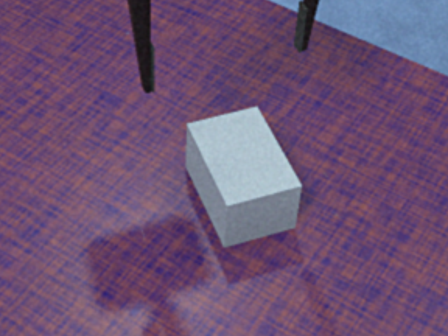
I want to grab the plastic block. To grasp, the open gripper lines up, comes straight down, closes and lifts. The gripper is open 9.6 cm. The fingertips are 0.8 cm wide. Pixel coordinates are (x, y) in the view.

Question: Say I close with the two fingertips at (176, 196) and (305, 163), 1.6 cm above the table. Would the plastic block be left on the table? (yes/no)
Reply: no
